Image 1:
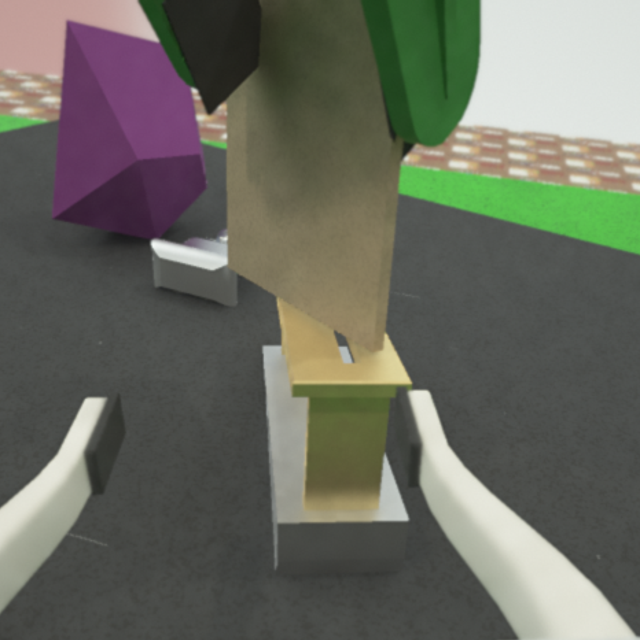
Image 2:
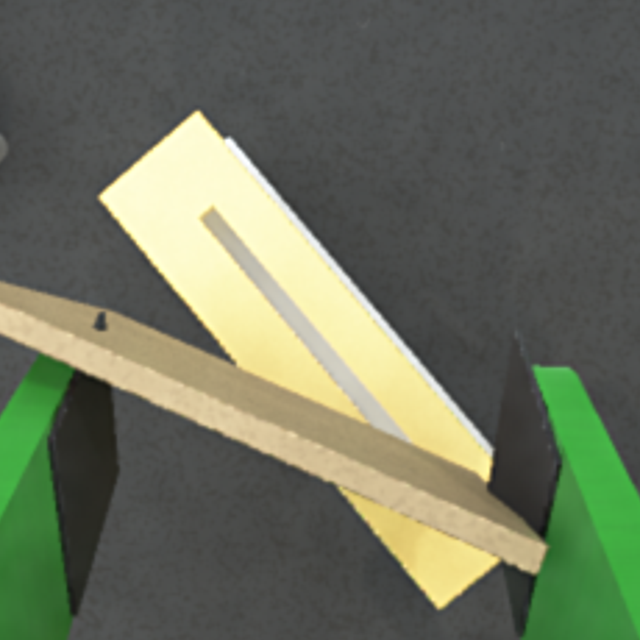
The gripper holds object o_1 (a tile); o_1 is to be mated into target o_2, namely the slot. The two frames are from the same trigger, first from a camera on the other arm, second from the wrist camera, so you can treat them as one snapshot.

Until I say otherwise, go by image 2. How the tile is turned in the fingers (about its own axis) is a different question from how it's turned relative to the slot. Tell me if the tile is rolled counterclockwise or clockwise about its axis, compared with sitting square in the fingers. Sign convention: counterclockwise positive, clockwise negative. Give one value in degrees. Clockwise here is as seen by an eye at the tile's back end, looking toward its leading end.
-21

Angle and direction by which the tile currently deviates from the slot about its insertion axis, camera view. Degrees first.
26° counterclockwise

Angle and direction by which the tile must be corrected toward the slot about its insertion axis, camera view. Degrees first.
26° clockwise

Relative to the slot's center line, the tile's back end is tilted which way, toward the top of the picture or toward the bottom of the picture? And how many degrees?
0°

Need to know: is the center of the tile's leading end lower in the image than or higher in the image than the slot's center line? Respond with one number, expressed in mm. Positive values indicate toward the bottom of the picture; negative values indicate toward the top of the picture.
+6.0

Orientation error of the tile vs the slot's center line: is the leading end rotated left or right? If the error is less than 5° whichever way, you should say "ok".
ok

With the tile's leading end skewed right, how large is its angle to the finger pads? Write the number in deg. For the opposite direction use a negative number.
+5
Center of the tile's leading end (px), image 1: (294, 303)
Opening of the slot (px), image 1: (332, 307)
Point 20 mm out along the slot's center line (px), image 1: (337, 223)
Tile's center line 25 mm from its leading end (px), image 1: (298, 196)
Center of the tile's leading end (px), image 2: (289, 398)
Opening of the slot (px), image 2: (331, 362)
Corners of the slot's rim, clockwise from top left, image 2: (196, 217), (212, 204), (471, 513), (455, 527)
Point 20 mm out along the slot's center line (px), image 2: (322, 359)
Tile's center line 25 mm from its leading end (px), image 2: (270, 400)
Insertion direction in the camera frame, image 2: [0.11, 0.02, 0.99]
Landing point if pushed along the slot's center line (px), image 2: (289, 398)
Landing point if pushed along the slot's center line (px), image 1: (294, 306)

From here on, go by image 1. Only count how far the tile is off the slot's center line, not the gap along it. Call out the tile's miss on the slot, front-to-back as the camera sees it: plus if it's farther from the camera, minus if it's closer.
-1.0 mm
